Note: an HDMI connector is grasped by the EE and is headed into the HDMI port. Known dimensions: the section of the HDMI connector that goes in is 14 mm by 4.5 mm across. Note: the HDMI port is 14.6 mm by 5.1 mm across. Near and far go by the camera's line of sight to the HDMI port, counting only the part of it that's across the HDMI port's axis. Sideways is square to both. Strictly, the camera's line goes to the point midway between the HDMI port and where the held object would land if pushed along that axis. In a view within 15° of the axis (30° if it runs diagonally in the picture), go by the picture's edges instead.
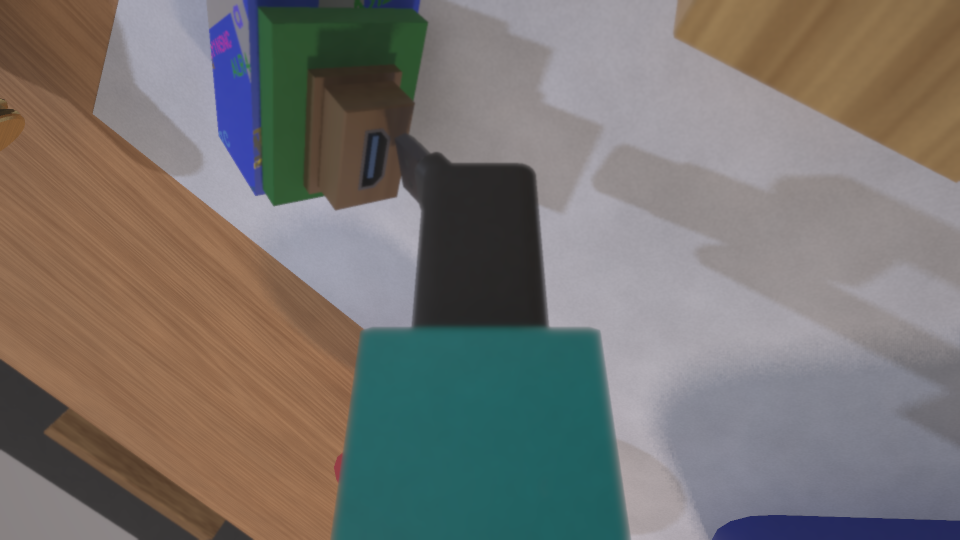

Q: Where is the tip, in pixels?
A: [407, 158]

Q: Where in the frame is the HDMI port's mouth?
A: [374, 159]

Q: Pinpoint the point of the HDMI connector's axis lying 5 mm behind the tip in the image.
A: [419, 171]

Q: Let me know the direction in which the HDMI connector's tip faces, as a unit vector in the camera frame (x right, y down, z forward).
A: [-0.60, -0.65, 0.47]

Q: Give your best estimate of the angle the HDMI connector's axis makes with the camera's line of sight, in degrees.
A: 48.5

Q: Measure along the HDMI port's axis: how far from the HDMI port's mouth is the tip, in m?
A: 0.007 m

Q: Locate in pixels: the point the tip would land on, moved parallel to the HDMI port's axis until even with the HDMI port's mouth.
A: [391, 140]

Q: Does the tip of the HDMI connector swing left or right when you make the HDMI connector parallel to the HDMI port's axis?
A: Right

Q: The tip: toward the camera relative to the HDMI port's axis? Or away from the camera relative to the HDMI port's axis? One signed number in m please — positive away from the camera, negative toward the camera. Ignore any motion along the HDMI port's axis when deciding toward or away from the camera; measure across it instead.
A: -0.001

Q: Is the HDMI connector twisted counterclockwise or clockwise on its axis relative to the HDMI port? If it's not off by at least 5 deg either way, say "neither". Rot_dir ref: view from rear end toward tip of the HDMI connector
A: Counterclockwise

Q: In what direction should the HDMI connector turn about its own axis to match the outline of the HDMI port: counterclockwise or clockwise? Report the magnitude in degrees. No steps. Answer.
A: 18.0 deg clockwise

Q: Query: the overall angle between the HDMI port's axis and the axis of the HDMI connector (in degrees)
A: 2.4
